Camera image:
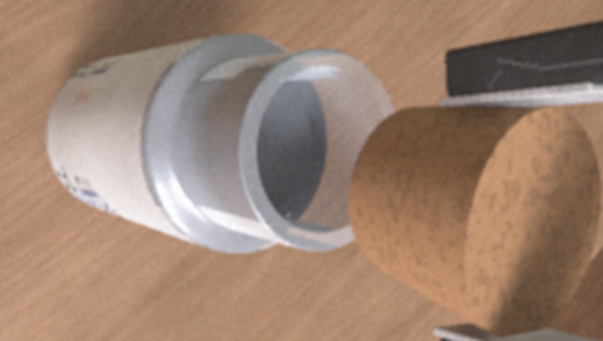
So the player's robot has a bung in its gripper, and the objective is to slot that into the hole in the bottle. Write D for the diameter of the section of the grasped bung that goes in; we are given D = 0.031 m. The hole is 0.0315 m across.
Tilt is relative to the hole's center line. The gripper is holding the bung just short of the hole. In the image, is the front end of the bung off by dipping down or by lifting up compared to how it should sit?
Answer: up
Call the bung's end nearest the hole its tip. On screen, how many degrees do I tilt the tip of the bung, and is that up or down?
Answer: 5°, down
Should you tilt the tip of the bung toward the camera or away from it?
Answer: away
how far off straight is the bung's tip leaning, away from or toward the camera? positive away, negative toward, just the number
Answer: -4°
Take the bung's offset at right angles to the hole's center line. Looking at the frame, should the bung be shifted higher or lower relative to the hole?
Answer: Higher
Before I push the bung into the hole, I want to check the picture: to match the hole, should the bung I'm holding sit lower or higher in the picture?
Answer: higher
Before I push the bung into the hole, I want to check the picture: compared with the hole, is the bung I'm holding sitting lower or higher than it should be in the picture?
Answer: lower
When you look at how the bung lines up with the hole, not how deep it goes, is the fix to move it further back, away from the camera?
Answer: No
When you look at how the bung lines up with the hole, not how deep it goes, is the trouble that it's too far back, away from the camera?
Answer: Yes
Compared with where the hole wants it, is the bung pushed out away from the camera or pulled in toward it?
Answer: Pushed out
